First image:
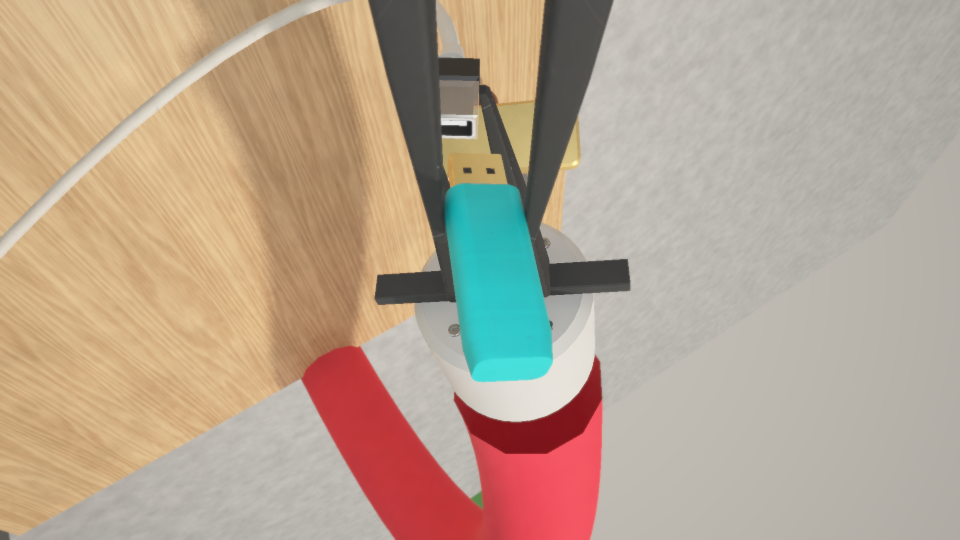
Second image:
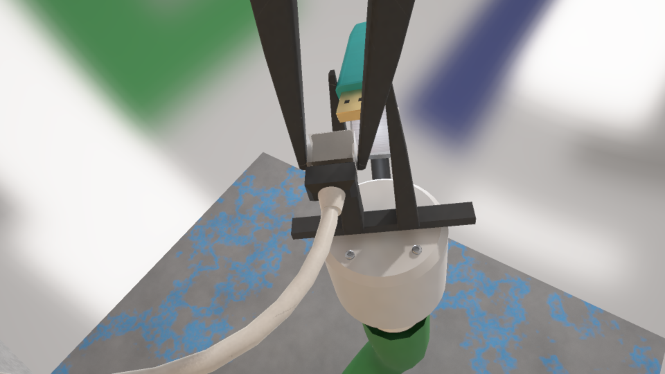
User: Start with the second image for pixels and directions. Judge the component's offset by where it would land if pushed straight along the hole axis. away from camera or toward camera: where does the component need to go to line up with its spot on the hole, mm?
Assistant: toward camera, 0.6 mm
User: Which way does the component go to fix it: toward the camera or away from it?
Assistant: Toward the camera, 0.6 mm.
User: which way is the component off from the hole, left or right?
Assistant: right
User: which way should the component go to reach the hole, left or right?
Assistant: left
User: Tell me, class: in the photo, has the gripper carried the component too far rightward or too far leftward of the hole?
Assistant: It has carried it too far rightward.
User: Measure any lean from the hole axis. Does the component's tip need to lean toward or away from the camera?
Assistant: It needs to lean toward the camera.
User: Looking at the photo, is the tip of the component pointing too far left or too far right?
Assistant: It's pointing too far left.
